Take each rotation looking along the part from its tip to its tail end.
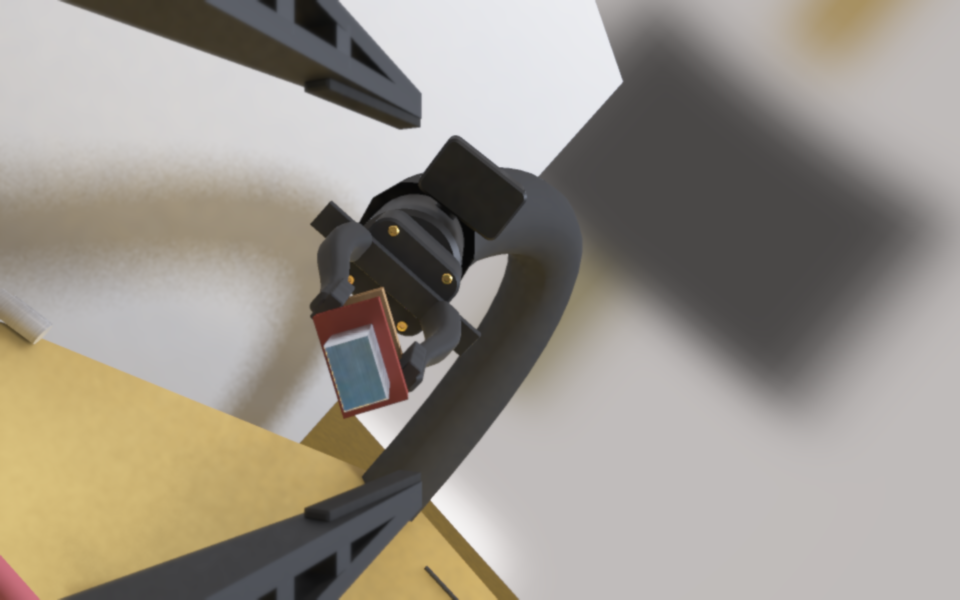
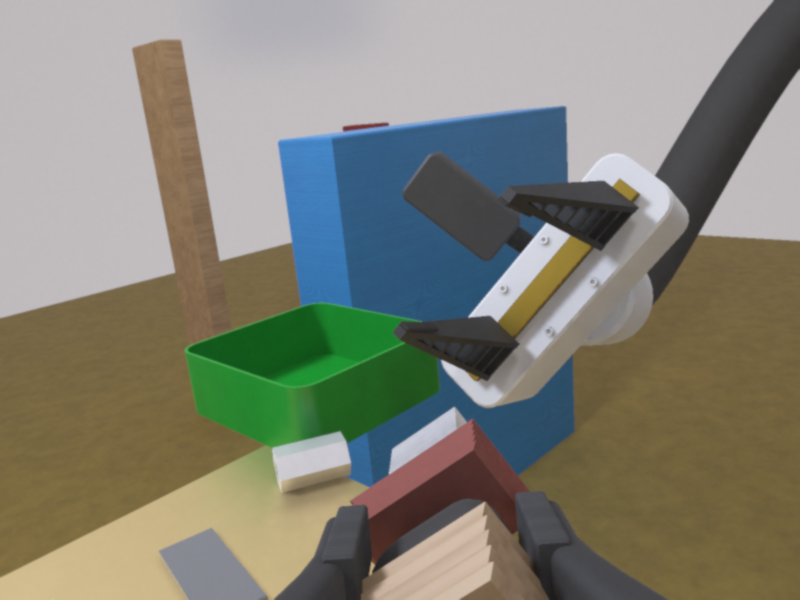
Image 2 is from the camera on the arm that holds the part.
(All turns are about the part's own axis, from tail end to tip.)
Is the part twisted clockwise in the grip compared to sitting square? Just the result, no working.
yes
